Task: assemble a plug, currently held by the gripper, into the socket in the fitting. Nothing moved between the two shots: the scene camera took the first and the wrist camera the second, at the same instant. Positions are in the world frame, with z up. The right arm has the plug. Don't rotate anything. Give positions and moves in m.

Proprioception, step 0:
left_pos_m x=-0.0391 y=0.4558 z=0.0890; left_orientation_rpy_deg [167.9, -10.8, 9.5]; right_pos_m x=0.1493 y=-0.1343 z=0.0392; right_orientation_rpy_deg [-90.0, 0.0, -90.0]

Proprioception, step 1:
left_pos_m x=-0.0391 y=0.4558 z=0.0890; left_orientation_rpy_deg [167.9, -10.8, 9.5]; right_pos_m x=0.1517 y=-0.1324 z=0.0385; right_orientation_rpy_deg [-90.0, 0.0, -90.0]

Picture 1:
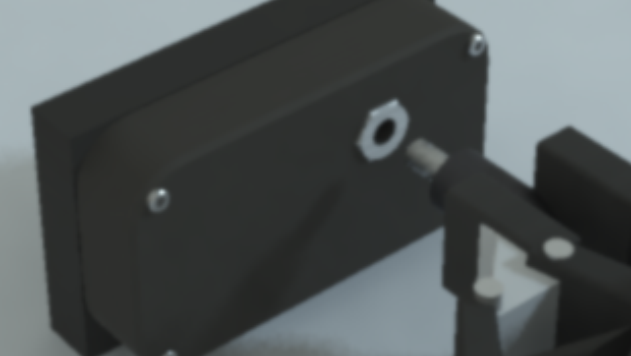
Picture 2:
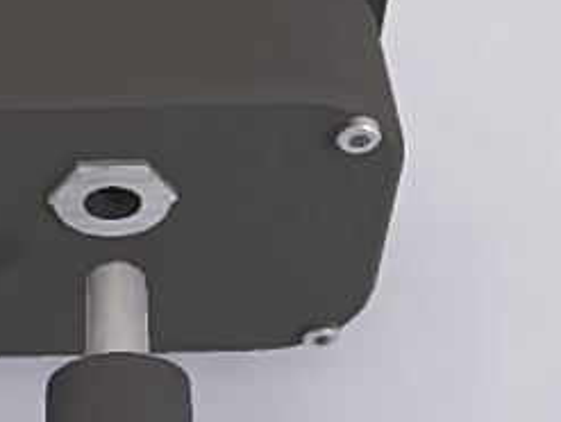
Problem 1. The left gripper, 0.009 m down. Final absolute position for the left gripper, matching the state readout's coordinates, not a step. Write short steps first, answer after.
Now at x=-0.0391 y=0.4558 z=0.0890
Move by x=0.0000 y=0.0000 z=-0.0090
x: -0.0391 + 0.0000 = -0.0391
y: 0.4558 + 0.0000 = 0.4558
z: 0.0890 - 0.0090 = 0.0800
Answer: x=-0.0391 y=0.4558 z=0.0800
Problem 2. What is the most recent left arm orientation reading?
[167.9, -10.8, 9.5]
